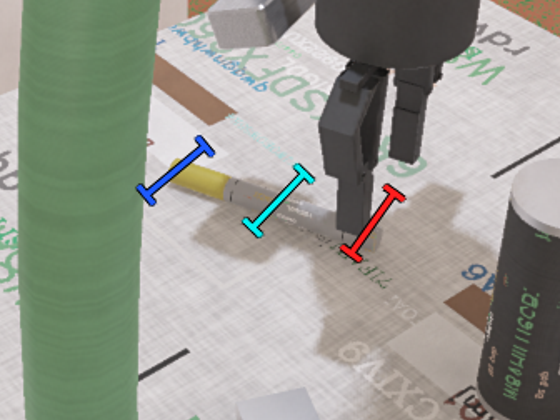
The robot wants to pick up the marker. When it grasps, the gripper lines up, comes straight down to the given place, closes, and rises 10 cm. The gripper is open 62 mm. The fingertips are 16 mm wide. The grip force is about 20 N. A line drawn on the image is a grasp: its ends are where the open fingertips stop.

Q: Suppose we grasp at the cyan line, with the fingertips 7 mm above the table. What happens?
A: It's held firmly, and lifts cleanly.
